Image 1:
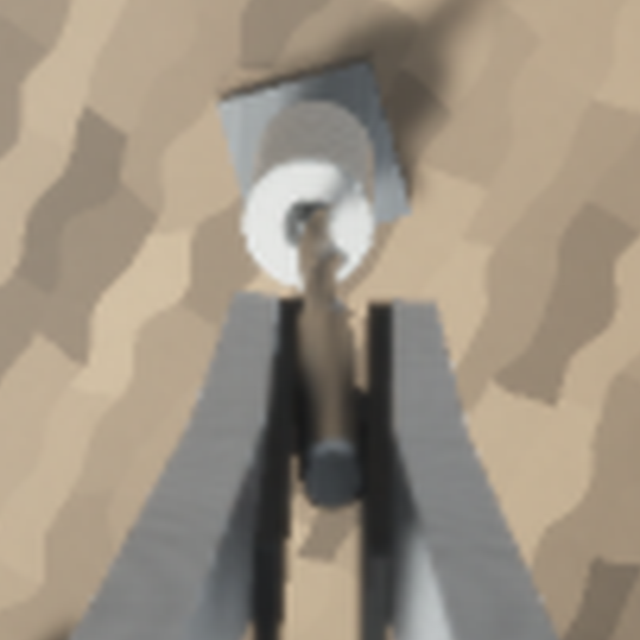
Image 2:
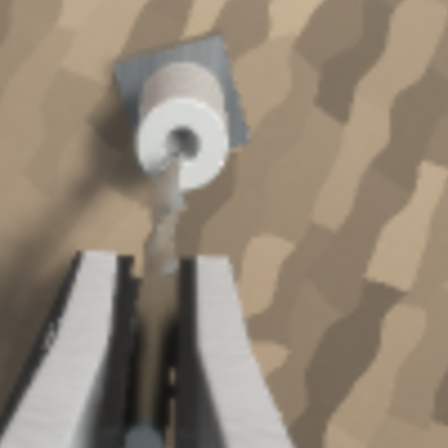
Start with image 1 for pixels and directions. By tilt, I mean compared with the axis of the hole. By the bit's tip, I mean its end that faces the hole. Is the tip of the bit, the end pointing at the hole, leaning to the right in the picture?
No
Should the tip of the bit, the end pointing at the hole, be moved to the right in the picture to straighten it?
Yes
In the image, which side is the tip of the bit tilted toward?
Left
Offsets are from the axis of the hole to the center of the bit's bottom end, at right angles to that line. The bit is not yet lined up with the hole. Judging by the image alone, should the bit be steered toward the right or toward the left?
Toward the left
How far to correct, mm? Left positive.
2 mm
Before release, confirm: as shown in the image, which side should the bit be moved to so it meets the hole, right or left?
Left
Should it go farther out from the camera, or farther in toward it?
Farther out from the camera, 2 mm.
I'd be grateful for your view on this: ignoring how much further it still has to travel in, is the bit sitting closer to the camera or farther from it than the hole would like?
closer
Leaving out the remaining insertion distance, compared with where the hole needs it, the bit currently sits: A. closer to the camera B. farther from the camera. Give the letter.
A
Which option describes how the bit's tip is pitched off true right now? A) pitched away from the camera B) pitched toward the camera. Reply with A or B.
A
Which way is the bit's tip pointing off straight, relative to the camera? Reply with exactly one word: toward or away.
away
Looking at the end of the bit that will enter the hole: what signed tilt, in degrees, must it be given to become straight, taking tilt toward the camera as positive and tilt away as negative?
7°
